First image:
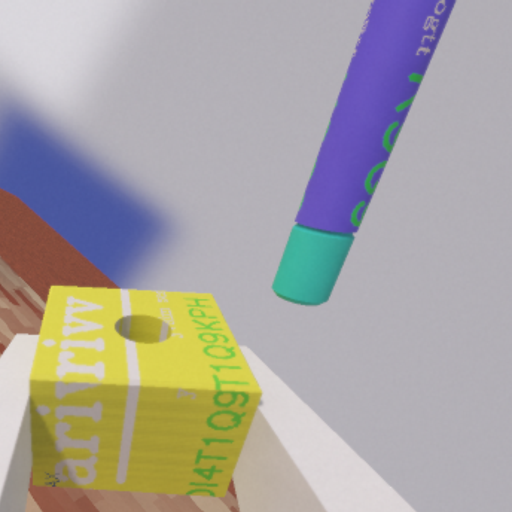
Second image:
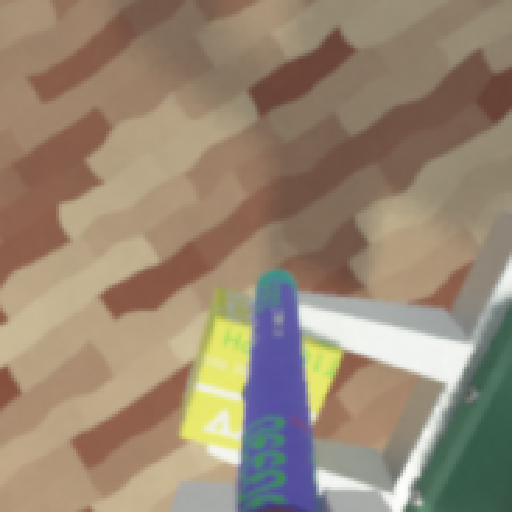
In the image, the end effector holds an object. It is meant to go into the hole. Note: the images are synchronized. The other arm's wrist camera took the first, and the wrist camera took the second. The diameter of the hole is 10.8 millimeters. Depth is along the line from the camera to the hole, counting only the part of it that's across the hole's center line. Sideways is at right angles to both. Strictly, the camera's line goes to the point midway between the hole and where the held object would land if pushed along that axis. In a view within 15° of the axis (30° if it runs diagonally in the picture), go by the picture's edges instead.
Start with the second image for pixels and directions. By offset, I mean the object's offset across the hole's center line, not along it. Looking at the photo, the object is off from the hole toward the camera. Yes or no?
Yes

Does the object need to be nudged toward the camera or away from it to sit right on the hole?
Away from it

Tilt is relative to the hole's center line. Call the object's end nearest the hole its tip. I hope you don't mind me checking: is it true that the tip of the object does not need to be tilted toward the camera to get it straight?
No

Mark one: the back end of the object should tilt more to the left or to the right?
right

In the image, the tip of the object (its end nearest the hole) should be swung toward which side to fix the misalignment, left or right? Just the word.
left

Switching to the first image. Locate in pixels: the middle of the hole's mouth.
[143, 328]

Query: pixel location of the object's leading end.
[297, 297]

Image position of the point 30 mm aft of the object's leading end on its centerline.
[367, 117]

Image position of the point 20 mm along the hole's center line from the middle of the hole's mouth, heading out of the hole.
[158, 220]

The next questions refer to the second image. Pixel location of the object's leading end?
[275, 289]

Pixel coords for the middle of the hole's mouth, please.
[261, 393]

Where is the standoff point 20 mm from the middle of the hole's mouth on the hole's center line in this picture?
[264, 428]

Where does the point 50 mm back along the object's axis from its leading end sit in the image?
[276, 350]

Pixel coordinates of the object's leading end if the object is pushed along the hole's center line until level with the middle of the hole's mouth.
[274, 283]

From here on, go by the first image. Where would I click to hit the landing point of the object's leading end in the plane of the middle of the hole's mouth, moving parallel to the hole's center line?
[289, 320]

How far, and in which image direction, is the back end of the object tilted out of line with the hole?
1.8° to the right
